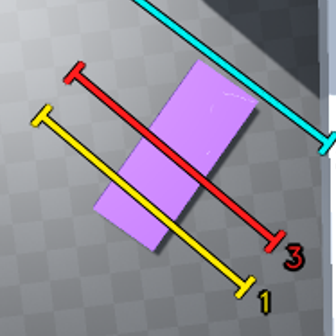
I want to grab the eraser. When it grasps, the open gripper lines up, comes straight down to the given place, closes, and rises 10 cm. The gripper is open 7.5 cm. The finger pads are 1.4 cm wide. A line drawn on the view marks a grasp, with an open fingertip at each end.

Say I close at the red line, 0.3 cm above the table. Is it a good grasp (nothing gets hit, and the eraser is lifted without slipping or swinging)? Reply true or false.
true
